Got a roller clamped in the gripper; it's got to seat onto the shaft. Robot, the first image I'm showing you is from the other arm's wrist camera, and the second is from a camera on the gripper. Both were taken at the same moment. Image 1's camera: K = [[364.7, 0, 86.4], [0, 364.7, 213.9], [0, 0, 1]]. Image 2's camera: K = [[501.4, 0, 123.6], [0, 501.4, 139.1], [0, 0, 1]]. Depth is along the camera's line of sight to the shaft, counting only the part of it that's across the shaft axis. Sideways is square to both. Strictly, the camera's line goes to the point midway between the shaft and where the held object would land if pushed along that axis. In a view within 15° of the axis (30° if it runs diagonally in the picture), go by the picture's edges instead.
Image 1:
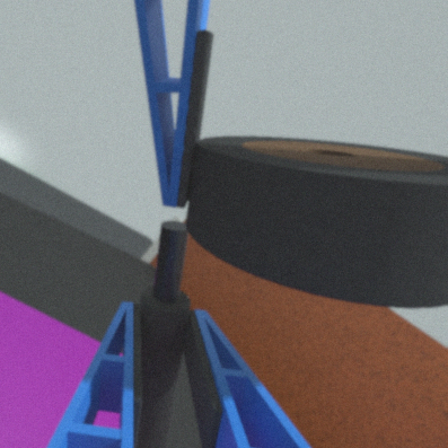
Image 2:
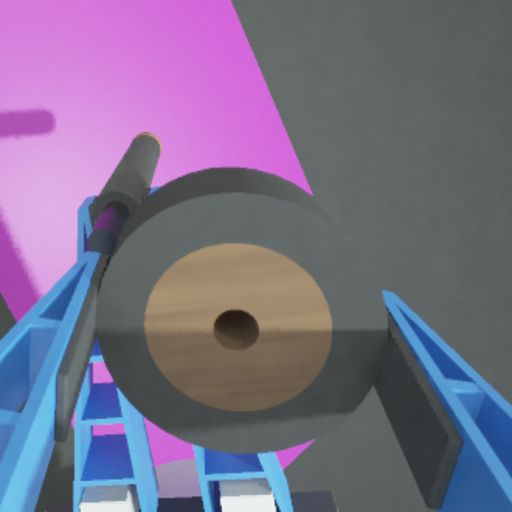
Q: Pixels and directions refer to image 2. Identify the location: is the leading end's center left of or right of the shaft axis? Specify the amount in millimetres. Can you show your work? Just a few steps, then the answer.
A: Leading end at (228, 280), shaft at (102, 243)
Gap along the axis ≈ 3.2 mm
Pushed straight on, it lands at (228, 275)
Its miss has a component of 128.5 px right
Scale that way ≈ 3.9 px/mm
Offset = 128.5 / 3.9 = 32.9 mm
Answer: right, 32.9 mm
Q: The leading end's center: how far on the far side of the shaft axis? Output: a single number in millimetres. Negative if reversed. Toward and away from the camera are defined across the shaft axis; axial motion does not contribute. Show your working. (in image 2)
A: Image 2: leading end at (228, 280), shaft at (102, 243)
Image 1: leading end at (308, 242), shaft at (175, 225)
Let g be the gap along the axis, d the offset away from image 2's camera, and s the offset to the right in image 2
s ≈ 32.9 mm
In image 2 it looks -4.8 mm out along the axis: 0.42 g + 0.87 d - 0.27 s = -4.8
In image 1 it looks 0.2 mm out along the axis: 0.94 g - 0.33 d - 0.05 s = 0.2
Solving: g = 3.1 mm, d = 3.2 mm
Answer: 3.2
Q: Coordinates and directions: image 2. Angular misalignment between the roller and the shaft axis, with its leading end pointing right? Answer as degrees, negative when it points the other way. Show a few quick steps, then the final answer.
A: Leading end at (228, 280)
20 mm back along its center line: (235, 324)
If it were straight, that would be at (235, 324)
The difference has a component of 0.0 px right
At about 4.88 px/mm, that's 0.0 / 4.88 = 0.0 mm
Its back end leans asin(0.0 / 20) = 0° that way
Answer: 0
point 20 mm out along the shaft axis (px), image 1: (184, 157)
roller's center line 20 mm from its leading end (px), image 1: (329, 161)
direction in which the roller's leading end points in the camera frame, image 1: [-0.04, 0.94, 0.33]
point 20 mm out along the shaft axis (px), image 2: (86, 278)
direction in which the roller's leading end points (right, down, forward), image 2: [0.14, -0.19, 0.97]
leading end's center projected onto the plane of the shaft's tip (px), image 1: (304, 253)
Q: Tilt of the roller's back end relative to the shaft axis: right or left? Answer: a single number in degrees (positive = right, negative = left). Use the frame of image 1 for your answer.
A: 0
